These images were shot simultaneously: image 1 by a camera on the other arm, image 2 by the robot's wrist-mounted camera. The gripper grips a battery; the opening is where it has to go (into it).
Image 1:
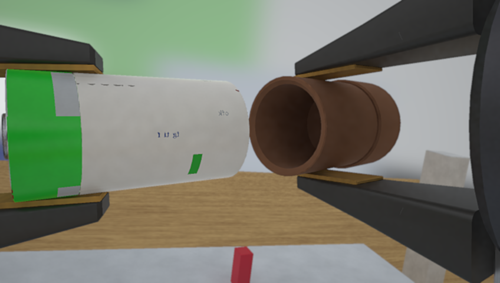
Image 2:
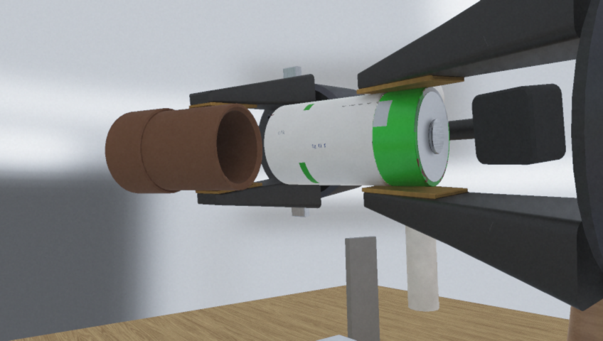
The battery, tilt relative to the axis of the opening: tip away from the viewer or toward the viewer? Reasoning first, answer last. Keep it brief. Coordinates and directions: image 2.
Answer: If it were straight, the battery would be seen about 64° from end-on
It's seen about 51° from end-on
Its tail end leans 64 - 51 = 13° toward the viewer, so its tip points away from the viewer
So: Away

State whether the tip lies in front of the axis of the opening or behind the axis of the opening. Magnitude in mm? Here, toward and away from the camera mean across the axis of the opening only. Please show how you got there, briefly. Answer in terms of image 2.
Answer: Image 2: tip at [290, 145], opening at [240, 146]
Image 1: tip at [224, 129], opening at [282, 126]
Let g be the gap along the axis, d the offset away from image 2's camera, and s the offset downward in image 2
s ≈ 0.3 mm
In image 2 it looks 20.4 mm out along the axis: 0.84 g + 0.55 d = 20.4
In image 1 it looks 20.1 mm out along the axis: 0.64 g - 0.77 d + 0.02 s = 20.1
Solving: g = 26.8 mm, d = -3.8 mm
So: 3.8 mm in front
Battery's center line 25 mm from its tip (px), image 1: [152, 131]
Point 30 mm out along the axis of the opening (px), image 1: [225, 128]
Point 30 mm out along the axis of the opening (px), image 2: [300, 143]
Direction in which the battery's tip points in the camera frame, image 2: [-0.80, 0.01, 0.60]
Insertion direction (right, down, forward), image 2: [-0.91, 0.02, 0.42]
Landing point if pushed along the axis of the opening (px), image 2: [236, 147]
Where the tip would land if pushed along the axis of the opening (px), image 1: [275, 127]
